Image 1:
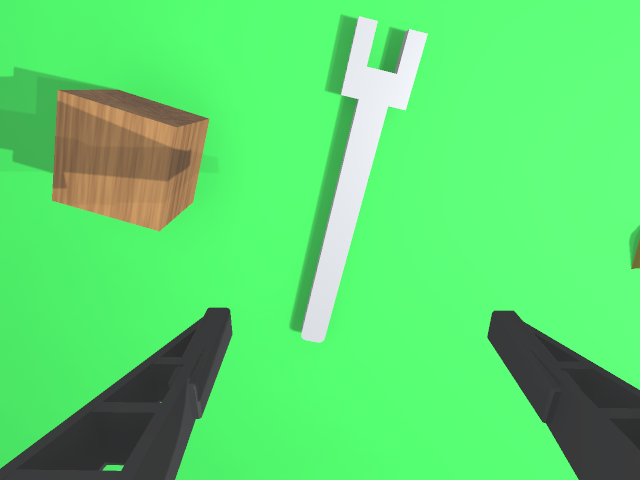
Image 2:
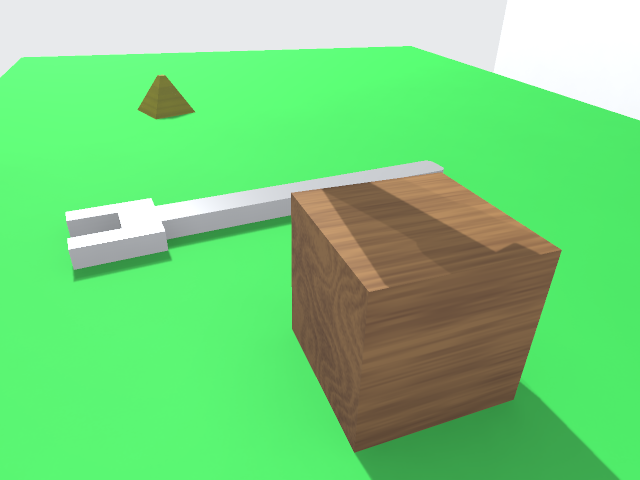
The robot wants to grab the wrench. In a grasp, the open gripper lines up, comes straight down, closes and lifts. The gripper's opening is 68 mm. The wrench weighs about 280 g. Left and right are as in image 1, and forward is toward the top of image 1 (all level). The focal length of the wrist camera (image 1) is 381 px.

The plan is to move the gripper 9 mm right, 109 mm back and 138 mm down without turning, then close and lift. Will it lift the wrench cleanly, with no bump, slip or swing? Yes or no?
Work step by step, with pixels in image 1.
Open fingertips: (302, 341) and (398, 342)
Their height above the table: 6 mm
Way in: clear.
The fingers overlap it by 4 mm from their tips.
They only catch its edge, so the first finger pushes it aside.
Answer: No

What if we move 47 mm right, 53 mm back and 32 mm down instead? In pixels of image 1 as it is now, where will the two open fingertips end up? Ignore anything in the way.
(380, 390) and (554, 392)

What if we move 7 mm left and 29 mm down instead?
(231, 271) and (433, 273)
